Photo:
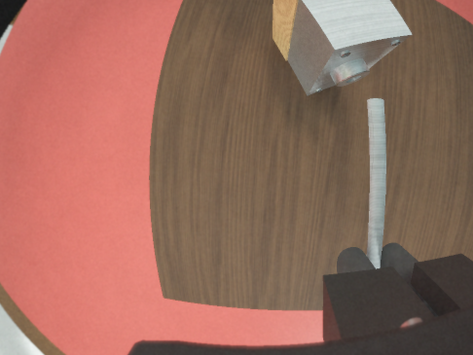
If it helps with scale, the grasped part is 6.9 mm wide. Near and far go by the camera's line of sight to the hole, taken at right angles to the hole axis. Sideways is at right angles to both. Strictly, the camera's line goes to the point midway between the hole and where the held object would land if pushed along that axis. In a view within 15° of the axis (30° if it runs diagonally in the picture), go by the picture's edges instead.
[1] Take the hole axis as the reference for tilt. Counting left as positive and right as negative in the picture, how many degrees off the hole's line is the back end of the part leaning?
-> 20.5°
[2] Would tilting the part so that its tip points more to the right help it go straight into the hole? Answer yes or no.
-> no
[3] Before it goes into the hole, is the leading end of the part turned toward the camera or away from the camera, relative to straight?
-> away
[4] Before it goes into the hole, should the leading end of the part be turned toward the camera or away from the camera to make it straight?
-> toward
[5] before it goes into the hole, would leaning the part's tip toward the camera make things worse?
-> no
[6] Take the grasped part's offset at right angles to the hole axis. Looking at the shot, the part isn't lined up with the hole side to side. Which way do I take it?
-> Left
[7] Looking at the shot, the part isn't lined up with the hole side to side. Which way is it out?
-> Right
